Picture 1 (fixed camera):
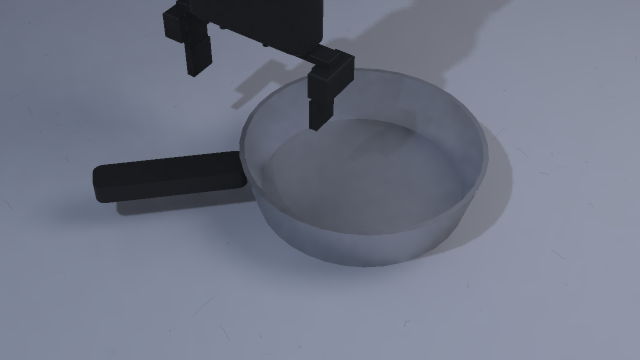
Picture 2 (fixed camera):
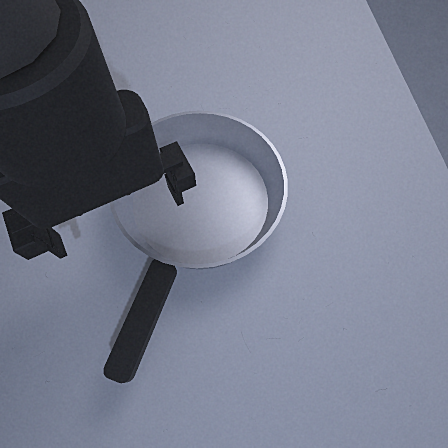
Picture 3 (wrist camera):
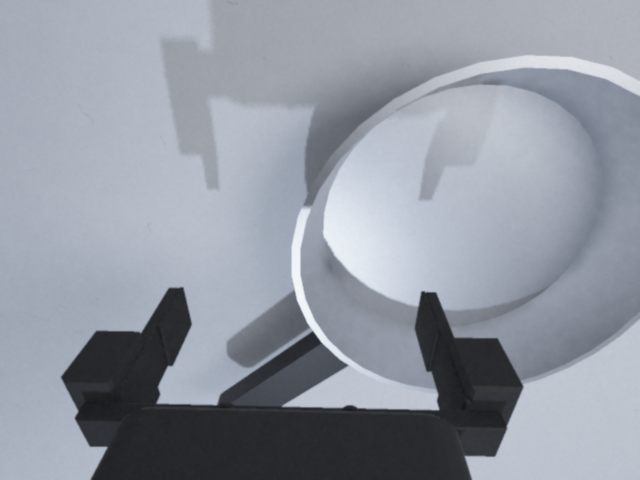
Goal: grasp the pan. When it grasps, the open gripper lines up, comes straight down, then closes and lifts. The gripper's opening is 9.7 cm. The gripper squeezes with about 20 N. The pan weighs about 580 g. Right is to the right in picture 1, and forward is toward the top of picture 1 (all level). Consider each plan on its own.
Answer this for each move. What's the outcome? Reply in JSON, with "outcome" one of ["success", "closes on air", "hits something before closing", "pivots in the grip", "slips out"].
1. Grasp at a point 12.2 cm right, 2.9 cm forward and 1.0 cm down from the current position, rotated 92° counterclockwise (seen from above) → {"outcome": "closes on air"}
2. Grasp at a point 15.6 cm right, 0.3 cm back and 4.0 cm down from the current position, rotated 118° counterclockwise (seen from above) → {"outcome": "hits something before closing"}
